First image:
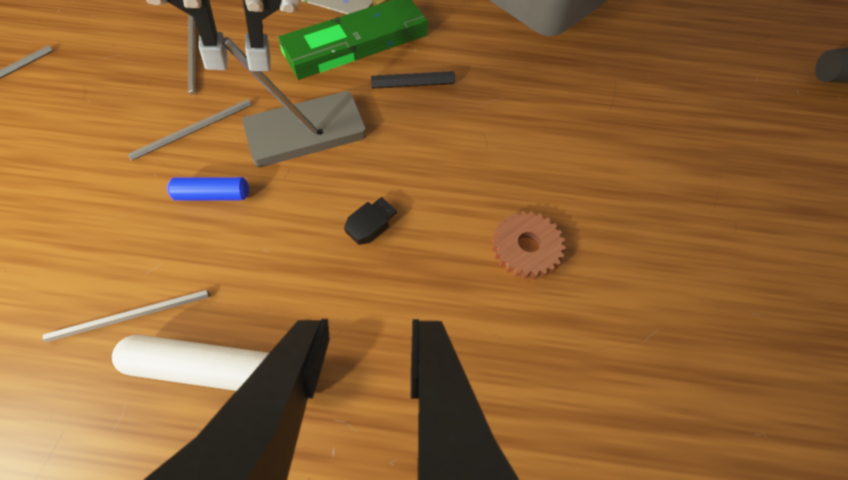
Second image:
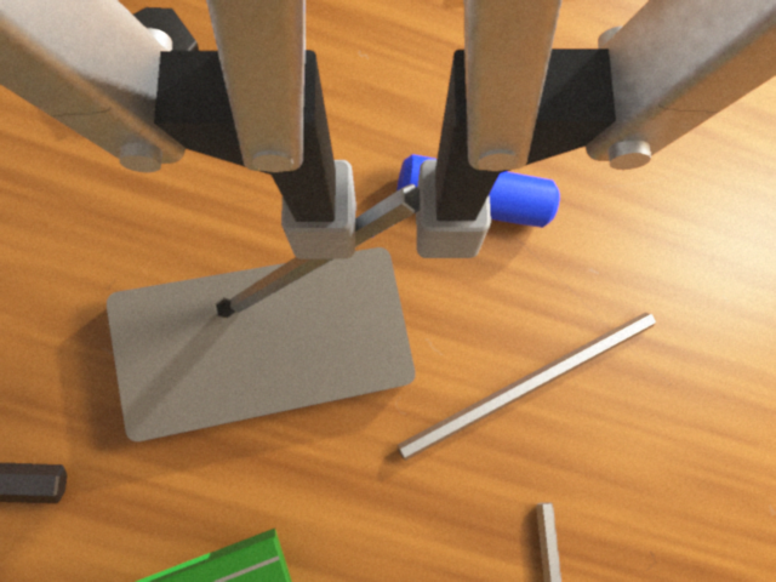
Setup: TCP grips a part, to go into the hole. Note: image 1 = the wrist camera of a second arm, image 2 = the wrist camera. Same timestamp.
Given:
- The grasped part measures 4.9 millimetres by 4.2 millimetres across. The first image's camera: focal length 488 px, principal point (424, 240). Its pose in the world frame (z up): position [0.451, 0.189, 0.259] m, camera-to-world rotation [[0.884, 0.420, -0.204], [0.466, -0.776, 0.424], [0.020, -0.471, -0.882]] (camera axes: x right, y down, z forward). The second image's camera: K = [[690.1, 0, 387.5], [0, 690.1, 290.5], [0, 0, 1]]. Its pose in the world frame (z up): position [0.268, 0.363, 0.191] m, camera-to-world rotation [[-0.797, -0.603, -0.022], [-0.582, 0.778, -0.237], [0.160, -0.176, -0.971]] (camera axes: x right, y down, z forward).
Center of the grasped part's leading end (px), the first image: (314, 131)
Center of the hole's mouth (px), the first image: (320, 131)
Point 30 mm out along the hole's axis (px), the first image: (311, 98)
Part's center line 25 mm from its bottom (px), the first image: (292, 109)
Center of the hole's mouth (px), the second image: (225, 308)
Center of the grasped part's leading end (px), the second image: (238, 304)
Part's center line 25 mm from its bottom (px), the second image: (273, 282)
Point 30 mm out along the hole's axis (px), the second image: (215, 287)
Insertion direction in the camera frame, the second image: [-0.16, 0.18, 0.97]
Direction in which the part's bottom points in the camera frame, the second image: [-0.51, 0.21, 0.84]
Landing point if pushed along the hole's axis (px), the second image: (238, 305)
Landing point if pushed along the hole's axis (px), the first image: (314, 133)
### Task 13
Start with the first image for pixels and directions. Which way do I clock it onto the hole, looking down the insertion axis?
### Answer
Counterclockwise
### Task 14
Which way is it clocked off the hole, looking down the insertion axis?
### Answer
Clockwise
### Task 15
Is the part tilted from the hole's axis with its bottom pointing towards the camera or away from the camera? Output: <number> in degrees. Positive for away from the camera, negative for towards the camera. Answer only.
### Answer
0
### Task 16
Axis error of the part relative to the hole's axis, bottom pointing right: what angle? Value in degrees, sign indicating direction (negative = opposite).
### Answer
22
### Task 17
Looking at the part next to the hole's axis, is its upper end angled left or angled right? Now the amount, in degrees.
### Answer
22° left
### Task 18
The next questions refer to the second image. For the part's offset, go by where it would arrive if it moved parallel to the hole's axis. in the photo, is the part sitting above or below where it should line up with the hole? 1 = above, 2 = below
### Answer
1
